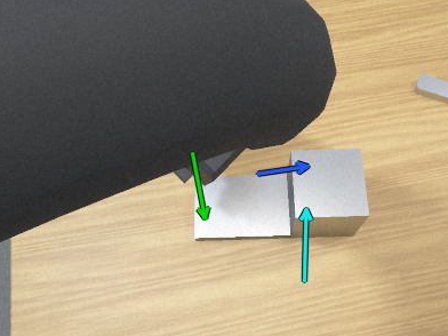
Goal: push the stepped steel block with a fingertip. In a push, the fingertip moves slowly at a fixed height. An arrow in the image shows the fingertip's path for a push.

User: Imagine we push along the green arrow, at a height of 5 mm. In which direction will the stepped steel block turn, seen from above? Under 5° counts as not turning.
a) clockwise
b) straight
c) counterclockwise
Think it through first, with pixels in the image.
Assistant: The push goes from [192, 153] to [205, 218].
In the image, it goes mostly down.
The center of mass is at [306, 197]. Projected to the push's height, it's at [304, 205].
The push's line passes left of the center of mass.
Pushing down, left of the center of mass, turns it counterclockwise.
Answer: c
